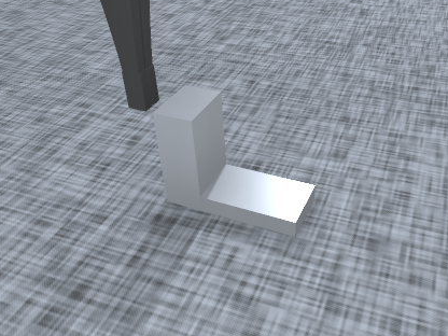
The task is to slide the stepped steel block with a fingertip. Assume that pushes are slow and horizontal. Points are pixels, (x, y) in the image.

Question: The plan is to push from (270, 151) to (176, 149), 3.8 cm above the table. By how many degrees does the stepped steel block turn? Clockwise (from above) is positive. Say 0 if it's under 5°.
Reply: 20
